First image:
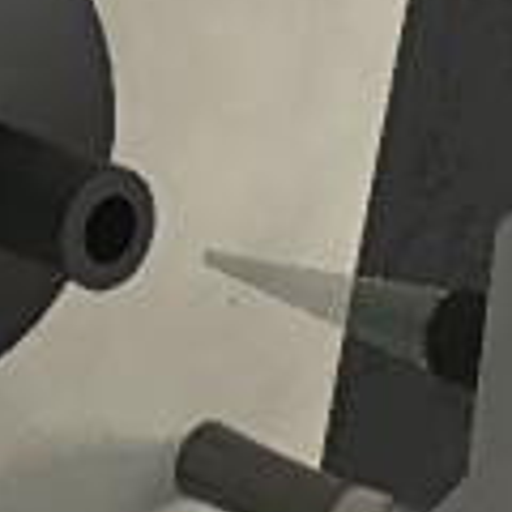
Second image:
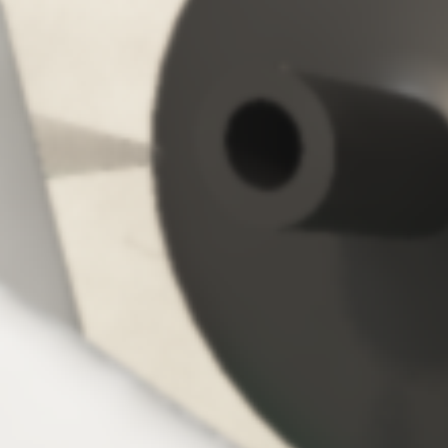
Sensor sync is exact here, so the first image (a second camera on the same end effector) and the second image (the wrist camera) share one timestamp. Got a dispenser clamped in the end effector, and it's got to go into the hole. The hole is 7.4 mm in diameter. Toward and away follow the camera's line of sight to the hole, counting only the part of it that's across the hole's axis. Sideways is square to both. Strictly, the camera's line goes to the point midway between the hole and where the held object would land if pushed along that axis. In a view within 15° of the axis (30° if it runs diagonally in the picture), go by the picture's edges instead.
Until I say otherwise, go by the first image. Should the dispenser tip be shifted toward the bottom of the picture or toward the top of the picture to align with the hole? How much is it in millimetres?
Down, 0.9 mm
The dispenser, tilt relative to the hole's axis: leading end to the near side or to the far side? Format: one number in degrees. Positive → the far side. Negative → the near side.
2
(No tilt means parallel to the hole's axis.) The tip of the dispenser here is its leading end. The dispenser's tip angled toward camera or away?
away
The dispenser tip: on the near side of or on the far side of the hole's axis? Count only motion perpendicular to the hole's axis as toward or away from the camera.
Near side
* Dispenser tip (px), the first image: [207, 256]
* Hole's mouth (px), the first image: [110, 230]
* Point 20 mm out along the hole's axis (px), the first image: [260, 286]
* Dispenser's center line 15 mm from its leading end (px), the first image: [334, 297]
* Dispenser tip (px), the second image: [154, 155]
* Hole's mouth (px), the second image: [262, 144]
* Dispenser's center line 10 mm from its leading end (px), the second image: [82, 149]
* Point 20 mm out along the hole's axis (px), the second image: [137, 125]
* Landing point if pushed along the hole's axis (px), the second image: [246, 167]
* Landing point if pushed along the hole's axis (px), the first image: [98, 215]
